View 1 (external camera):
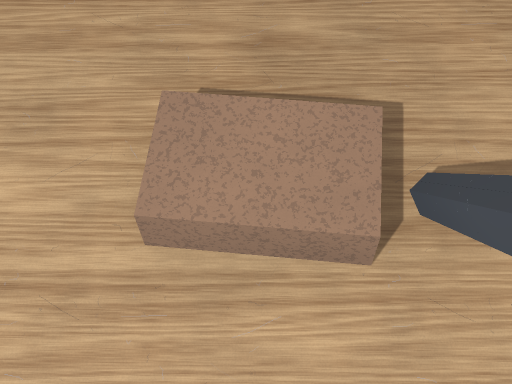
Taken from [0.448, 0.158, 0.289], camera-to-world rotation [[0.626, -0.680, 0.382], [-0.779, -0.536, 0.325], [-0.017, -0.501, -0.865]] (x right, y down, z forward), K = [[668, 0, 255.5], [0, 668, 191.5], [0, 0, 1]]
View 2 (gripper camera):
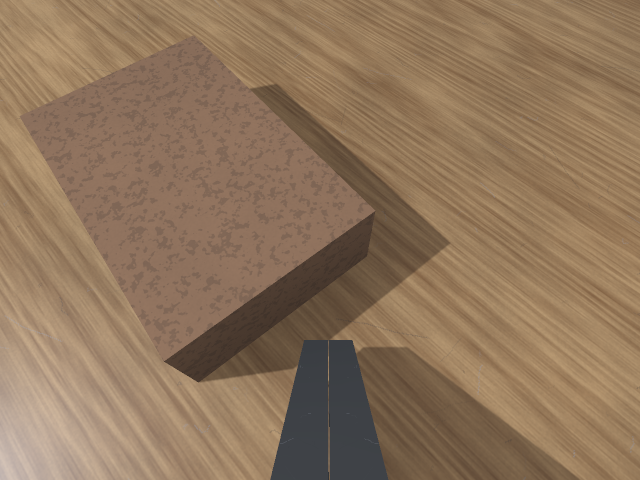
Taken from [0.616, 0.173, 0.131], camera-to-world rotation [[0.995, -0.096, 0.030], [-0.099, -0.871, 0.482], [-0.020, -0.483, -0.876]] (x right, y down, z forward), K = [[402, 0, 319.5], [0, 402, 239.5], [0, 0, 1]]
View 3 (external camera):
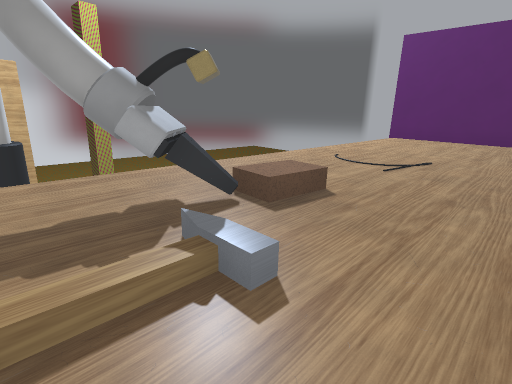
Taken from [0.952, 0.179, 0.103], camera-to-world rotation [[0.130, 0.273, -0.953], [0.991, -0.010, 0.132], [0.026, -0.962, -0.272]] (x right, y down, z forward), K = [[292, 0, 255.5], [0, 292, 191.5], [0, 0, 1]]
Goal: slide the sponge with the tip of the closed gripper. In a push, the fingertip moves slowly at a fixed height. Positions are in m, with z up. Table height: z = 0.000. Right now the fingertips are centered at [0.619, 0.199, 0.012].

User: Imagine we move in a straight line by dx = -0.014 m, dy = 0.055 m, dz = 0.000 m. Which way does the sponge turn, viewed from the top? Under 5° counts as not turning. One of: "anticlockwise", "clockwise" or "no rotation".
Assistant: anticlockwise

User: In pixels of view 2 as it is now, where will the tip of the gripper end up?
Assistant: [272, 205]

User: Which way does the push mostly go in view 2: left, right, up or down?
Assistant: up

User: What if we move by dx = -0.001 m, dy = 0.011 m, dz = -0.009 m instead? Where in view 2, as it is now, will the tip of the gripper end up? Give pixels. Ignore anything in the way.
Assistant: [322, 330]
